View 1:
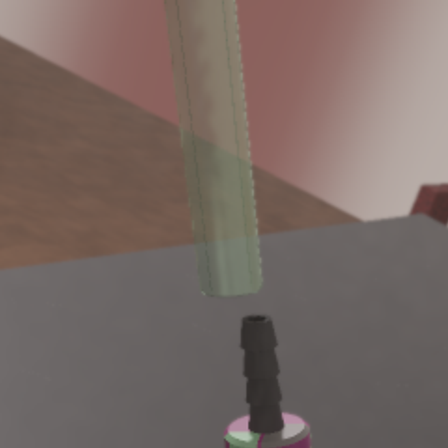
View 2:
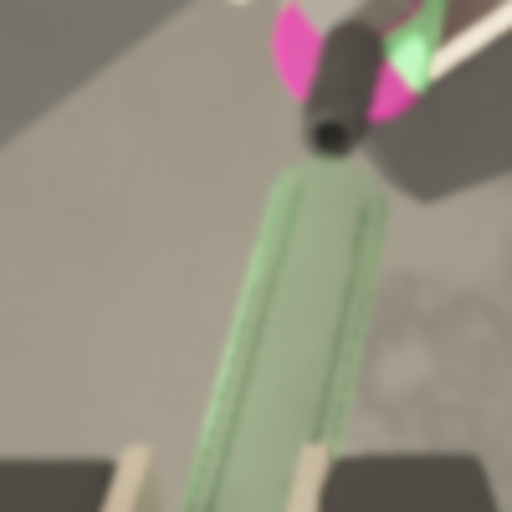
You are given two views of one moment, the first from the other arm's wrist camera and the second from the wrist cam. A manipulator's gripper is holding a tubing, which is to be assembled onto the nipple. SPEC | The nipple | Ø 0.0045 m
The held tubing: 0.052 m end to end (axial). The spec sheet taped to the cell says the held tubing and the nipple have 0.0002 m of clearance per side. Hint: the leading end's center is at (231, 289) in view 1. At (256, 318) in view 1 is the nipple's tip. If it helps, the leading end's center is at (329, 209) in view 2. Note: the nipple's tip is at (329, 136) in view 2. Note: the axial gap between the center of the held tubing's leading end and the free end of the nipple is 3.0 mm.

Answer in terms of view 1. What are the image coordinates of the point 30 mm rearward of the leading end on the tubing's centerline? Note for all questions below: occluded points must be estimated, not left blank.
(201, 13)

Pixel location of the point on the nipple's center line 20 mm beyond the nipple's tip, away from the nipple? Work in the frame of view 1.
(240, 143)

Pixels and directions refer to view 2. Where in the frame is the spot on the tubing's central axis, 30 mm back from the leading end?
(271, 447)

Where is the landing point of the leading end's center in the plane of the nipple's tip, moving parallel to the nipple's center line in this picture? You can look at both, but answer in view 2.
(335, 189)

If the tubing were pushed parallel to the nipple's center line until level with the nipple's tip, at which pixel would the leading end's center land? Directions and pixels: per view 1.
(234, 313)

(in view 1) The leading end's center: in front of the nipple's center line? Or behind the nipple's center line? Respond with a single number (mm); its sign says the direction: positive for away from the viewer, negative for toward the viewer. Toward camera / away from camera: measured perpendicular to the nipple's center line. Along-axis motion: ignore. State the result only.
2.5

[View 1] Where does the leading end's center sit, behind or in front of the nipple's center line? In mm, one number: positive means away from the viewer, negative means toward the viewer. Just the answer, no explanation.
2.5

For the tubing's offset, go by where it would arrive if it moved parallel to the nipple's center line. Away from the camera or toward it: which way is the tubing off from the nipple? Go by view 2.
away

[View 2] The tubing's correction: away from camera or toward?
Toward the camera.

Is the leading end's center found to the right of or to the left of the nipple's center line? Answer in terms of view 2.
Right

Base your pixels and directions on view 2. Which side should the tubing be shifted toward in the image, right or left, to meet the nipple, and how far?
Left, 1.2 mm
